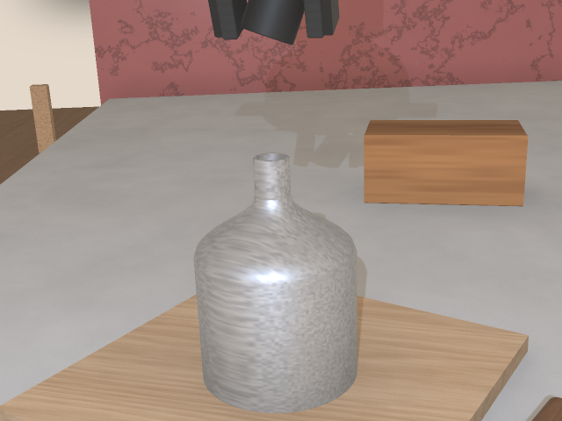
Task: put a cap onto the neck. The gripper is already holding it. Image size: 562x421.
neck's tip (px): [271, 156]
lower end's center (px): [266, 36]
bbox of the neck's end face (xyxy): [252, 152, 289, 161]
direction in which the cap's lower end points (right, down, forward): [-0.32, 0.92, 0.23]
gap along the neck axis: 38.4 mm
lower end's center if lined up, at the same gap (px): [266, 36]
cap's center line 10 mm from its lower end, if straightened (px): [265, 2]
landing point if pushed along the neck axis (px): [271, 157]
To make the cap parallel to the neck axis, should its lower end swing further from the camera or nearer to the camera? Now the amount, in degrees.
further, 3.7°
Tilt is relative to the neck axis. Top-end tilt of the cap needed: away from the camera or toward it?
The top end needs tilting 3.7° toward the camera.
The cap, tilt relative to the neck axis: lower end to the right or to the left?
left
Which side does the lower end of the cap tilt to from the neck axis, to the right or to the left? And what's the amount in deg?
left, 20.6°
